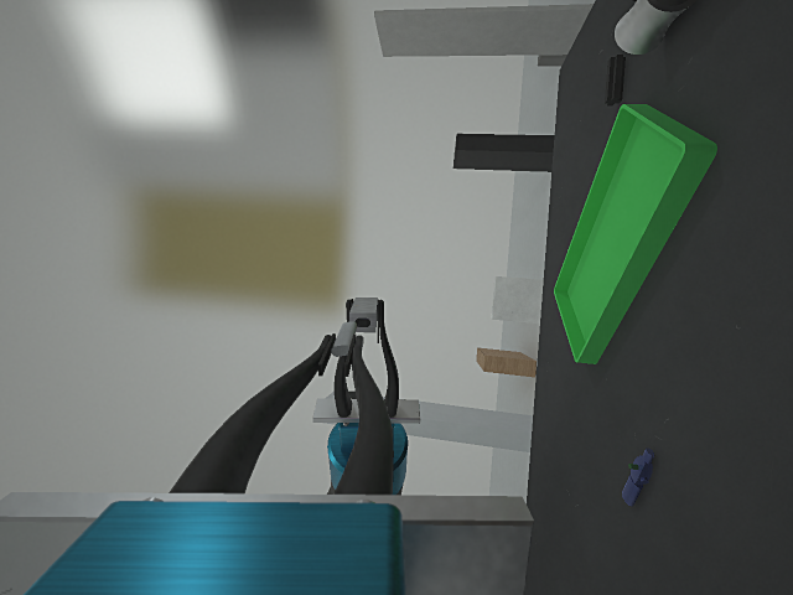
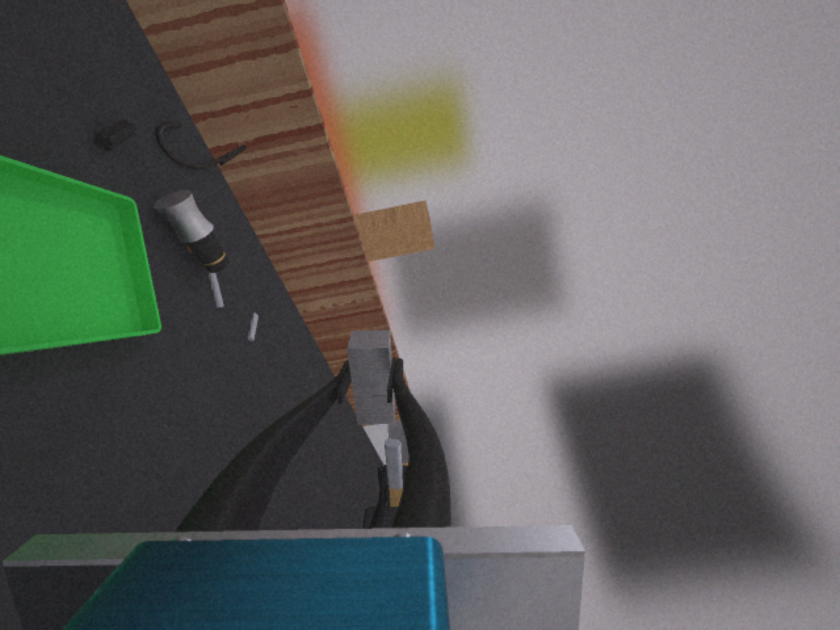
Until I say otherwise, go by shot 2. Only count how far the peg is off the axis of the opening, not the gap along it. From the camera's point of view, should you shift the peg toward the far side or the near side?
The near side
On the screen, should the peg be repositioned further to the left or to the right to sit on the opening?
It should be repositioned further to the left.
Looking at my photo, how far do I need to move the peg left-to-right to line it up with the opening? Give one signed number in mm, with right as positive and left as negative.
-6 mm
